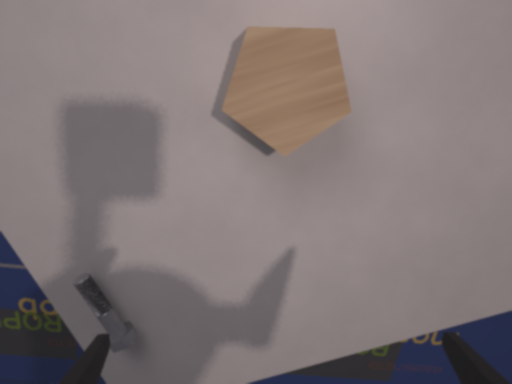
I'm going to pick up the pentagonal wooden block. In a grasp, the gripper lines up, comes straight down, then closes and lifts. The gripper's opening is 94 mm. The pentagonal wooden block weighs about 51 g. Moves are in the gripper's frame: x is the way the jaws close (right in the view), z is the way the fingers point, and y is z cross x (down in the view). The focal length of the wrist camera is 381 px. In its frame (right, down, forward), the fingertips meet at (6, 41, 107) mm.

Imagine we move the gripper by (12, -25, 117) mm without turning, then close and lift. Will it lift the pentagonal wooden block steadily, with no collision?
No

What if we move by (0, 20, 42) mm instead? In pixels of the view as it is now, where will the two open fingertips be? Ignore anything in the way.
(150, 298) and (382, 297)

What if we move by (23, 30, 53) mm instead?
(211, 301) and (422, 301)
